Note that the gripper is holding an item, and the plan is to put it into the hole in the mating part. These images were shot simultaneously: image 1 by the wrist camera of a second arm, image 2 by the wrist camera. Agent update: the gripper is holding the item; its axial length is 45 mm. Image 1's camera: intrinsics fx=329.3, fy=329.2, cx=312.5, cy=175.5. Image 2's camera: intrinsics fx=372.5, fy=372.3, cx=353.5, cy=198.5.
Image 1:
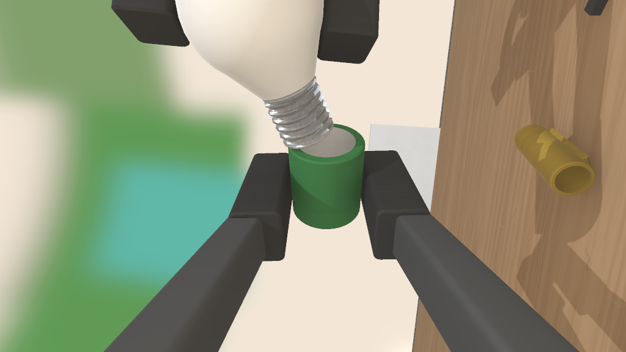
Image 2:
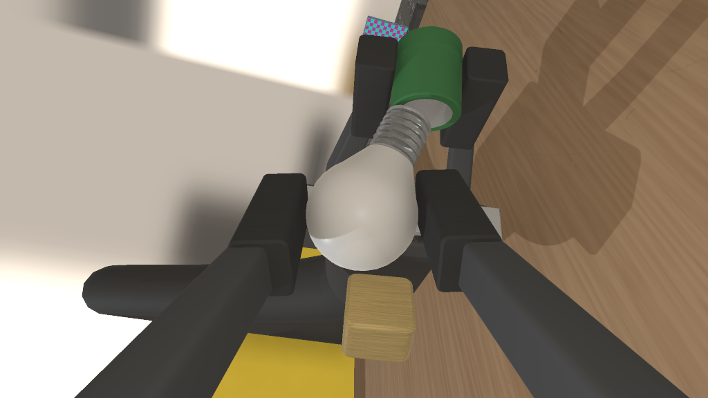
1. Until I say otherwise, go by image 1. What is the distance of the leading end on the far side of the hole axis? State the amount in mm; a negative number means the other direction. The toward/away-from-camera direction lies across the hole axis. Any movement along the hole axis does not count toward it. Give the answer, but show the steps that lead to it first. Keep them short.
Image 1: leading end at (309, 133), hole at (326, 140)
Image 2: leading end at (409, 120), hole at (425, 114)
Let g be the gap along the axis, d the offset away from image 1's camera, and s the offset to the right in image 1
s ≈ -4.4 mm
In image 1 it looks 1.8 mm out along the axis: 0.86 g + 0.52 d + 0.02 s = 1.8
In image 2 it looks 1.6 mm out along the axis: 0.84 g - 0.53 d + 0.09 s = 1.6
Solving: g = 2.3 mm, d = -0.1 mm
So: -0.1

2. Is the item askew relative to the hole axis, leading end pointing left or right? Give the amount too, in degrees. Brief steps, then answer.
Leading end at (309, 133)
30 mm back along its center line: (255, 13)
If it were straight, that would be at (304, 2)
The difference has a component of 50.1 px left
At about 4.96 px/mm, that's 50.1 / 4.96 = 10.1 mm
Its rear end leans asin(10.1 / 30) = 20° that way, so its leading end points right
So: right, 20 degrees

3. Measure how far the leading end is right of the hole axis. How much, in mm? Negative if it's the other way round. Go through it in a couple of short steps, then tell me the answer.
Leading end at (309, 133), hole at (326, 140)
Gap along the axis ≈ 2.3 mm
Pushed straight in, it lands at (309, 141)
Its miss has a component of 16.8 px left
Scale that way ≈ 3.87 px/mm
Offset = 16.8 / 3.87 = 4.3 mm
So: -4.3
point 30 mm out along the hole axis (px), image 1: (326, 14)
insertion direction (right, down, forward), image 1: [0.03, 0.80, 0.60]
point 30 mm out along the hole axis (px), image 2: (419, 214)
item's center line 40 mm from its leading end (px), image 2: (346, 244)
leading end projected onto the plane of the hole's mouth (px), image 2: (409, 113)
